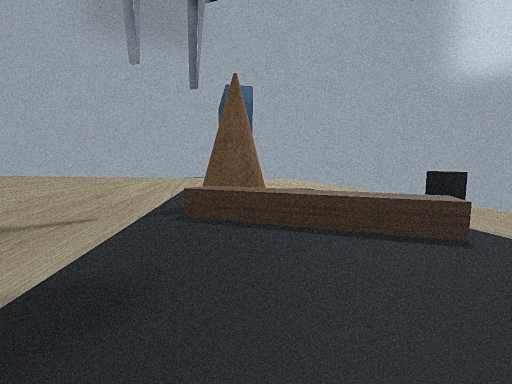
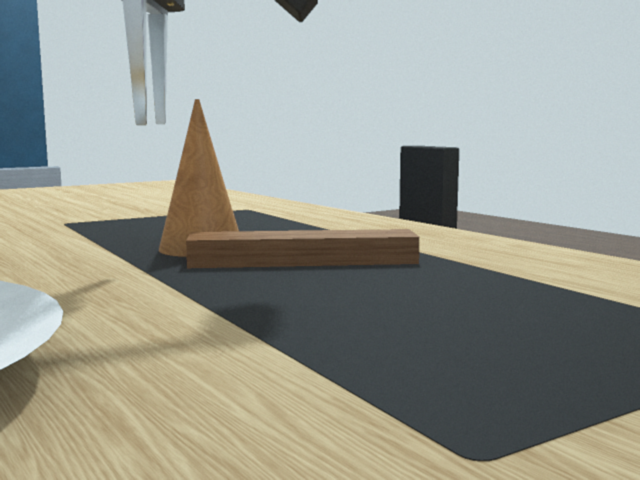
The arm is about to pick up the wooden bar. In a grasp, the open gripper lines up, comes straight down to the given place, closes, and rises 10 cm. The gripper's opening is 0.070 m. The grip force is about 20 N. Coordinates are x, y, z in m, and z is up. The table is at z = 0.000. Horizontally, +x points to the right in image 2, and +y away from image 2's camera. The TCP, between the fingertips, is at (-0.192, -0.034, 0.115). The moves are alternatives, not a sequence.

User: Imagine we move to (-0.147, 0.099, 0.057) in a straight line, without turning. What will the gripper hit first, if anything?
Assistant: The cone

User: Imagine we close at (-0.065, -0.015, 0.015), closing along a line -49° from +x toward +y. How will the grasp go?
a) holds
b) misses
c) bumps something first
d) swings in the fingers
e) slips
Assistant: e

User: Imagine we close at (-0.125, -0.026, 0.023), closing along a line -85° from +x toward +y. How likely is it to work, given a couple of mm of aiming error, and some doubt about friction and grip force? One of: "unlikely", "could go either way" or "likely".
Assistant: could go either way

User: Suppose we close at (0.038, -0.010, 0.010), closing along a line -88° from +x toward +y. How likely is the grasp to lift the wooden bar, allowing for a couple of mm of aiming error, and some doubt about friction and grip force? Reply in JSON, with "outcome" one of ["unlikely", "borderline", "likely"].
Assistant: {"outcome": "unlikely"}

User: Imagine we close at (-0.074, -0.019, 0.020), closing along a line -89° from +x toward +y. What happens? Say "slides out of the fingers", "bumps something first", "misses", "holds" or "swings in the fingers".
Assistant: holds

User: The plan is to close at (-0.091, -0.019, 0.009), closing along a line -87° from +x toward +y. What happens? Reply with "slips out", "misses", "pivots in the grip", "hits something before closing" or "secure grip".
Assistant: secure grip
